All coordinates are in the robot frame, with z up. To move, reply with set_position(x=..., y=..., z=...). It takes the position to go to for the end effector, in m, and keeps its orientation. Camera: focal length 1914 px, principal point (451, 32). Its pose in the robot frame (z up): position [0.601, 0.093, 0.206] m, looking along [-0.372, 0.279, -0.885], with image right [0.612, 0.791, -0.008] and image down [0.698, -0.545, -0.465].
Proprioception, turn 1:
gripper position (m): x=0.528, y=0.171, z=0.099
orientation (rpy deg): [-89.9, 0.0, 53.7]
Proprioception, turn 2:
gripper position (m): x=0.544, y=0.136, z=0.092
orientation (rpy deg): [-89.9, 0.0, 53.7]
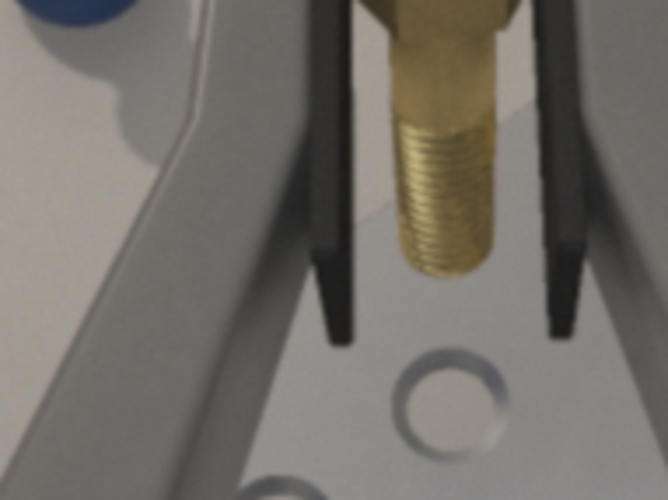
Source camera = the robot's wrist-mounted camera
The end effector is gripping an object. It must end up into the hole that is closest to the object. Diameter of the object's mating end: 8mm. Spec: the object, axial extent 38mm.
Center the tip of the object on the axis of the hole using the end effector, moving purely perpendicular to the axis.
set_position(x=0.545, y=0.135, z=0.092)
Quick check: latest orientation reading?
[-89.9, 0.0, 53.7]
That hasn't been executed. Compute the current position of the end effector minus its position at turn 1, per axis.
x=0.016, y=-0.035, z=-0.007
